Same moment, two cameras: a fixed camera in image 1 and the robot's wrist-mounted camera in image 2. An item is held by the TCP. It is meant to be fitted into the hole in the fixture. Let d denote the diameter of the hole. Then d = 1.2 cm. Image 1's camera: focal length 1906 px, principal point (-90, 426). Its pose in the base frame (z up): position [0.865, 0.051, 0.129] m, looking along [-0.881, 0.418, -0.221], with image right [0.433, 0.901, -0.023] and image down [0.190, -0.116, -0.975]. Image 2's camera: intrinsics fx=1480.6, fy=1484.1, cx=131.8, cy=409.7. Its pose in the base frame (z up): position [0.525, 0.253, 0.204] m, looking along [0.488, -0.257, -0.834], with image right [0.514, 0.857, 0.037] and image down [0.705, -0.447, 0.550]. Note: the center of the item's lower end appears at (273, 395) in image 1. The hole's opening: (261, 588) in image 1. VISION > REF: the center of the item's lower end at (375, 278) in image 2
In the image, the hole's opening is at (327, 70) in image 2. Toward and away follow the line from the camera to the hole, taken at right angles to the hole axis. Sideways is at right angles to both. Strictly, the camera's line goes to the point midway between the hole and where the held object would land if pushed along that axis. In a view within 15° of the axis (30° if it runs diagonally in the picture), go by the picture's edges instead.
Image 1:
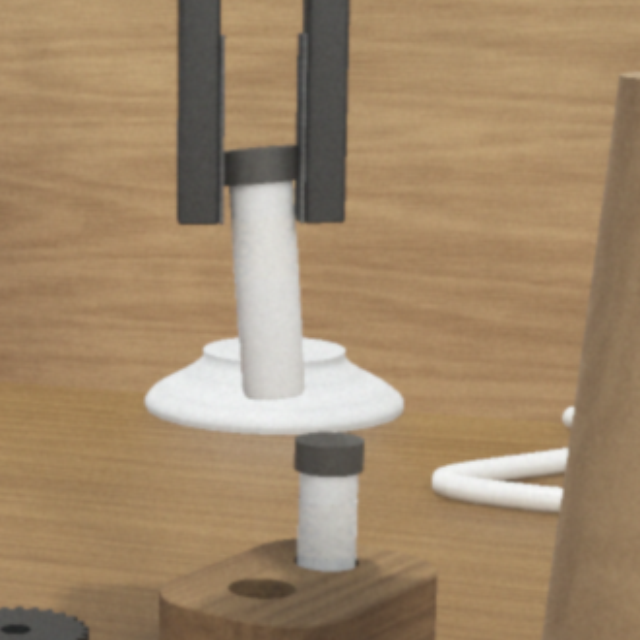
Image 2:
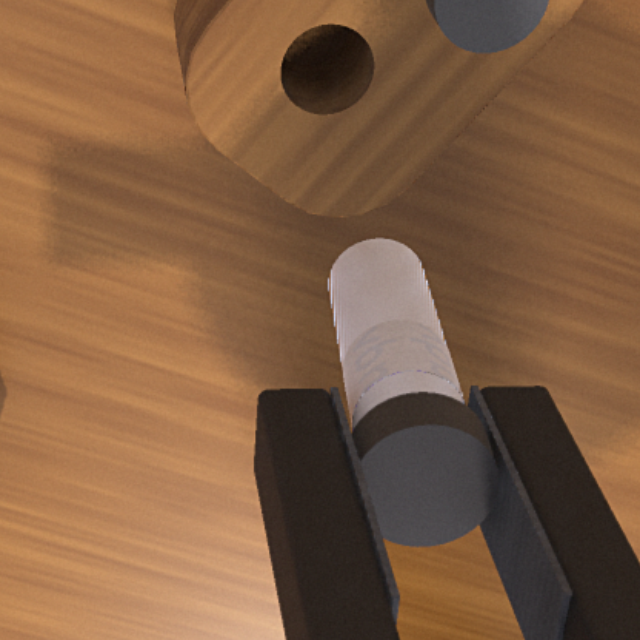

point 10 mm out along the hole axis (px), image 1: (262, 534)
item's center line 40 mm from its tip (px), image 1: (259, 156)
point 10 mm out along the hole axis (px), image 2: (339, 99)
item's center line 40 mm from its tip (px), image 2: (423, 479)
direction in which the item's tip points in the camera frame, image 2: [0.04, -0.51, 0.86]
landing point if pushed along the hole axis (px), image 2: (326, 142)
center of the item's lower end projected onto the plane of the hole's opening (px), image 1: (269, 606)
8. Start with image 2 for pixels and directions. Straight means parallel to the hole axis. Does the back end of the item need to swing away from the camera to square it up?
Yes
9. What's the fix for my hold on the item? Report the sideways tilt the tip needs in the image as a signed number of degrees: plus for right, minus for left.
-3°
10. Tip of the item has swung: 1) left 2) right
2
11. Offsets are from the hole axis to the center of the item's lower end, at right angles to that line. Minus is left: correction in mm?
3.4 mm
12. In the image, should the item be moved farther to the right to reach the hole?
Yes
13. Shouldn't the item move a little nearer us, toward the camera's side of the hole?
Yes
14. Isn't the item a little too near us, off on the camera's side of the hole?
No
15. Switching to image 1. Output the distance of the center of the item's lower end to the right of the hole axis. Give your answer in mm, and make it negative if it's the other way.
1.4
